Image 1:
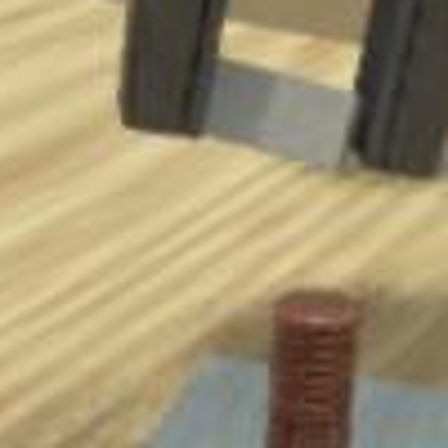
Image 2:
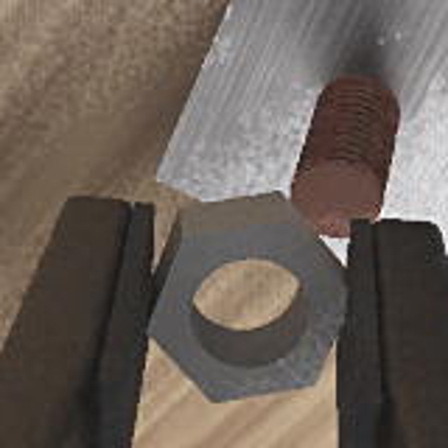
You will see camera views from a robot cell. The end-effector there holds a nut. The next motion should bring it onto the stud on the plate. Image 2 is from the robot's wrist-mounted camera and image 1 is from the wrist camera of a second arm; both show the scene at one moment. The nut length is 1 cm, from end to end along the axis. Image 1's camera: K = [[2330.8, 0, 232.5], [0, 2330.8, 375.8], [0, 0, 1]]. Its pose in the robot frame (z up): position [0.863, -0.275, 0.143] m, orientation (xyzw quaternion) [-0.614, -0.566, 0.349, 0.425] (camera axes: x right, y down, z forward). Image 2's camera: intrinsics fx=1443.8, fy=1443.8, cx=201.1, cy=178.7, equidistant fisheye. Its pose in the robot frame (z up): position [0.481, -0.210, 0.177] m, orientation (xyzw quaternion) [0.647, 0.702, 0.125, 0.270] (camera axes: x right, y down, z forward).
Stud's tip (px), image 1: (317, 303)
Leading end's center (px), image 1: (268, 152)
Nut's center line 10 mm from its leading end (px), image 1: (289, 77)
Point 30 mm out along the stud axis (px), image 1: (333, 85)
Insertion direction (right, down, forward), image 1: [-0.05, 0.92, 0.40]
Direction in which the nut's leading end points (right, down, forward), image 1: [-0.26, 0.96, 0.11]
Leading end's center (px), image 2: (243, 278)
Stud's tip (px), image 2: (335, 201)
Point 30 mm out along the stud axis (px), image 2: (295, 353)
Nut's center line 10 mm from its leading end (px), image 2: (250, 313)
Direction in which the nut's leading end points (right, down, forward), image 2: [-0.04, -0.31, 0.95]
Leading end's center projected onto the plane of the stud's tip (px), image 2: (275, 181)
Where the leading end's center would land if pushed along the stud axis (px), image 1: (259, 298)
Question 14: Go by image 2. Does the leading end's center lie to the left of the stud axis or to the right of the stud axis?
Left
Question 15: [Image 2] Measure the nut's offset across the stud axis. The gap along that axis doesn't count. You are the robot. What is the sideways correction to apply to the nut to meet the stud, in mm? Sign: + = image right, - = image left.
+7.7 mm
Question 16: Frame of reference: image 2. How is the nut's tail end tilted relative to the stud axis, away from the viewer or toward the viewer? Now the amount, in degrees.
Toward, 17°
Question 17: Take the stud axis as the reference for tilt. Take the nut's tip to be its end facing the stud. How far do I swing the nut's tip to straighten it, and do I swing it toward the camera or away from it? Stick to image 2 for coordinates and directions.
17°, toward the camera
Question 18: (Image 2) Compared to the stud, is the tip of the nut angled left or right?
Left.
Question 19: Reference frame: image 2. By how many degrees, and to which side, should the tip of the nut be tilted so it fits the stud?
11° to the right
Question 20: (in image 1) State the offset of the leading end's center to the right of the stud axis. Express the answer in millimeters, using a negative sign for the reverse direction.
-7.7
